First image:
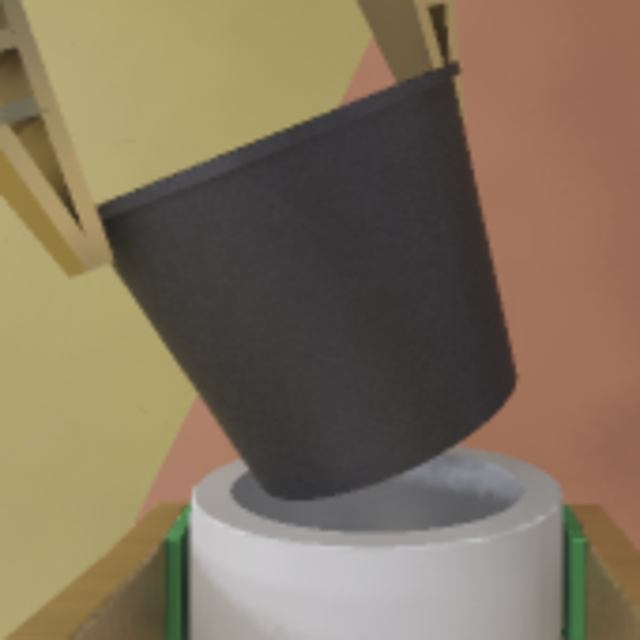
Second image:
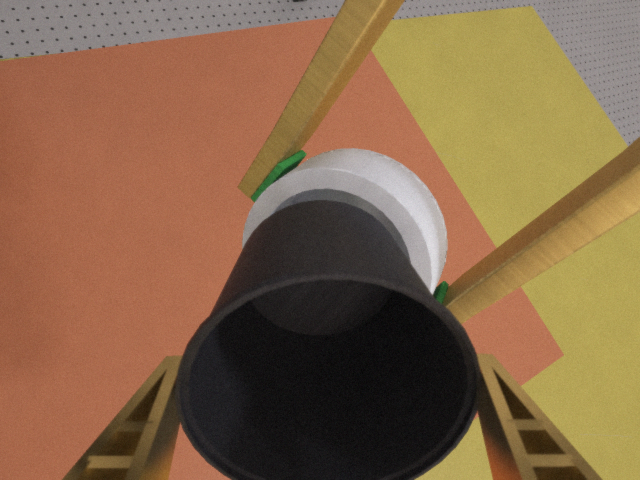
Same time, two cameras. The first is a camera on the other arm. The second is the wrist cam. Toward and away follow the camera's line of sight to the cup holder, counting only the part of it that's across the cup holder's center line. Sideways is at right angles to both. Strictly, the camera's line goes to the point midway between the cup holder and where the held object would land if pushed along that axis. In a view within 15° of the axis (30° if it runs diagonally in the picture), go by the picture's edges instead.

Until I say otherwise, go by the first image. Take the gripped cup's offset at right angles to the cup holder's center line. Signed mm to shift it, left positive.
2 mm
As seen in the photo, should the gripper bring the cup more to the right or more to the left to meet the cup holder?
It should bring it more to the left.
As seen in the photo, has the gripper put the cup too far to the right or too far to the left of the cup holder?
It has put it too far to the right.
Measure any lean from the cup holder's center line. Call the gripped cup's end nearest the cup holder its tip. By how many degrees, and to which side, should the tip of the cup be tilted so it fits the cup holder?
22° to the left
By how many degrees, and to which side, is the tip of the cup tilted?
22° to the right
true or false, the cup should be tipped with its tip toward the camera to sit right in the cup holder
true
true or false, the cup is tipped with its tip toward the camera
false
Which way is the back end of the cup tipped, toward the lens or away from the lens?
Toward the lens
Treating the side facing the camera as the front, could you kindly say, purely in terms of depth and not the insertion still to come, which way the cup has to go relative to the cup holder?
Toward the back
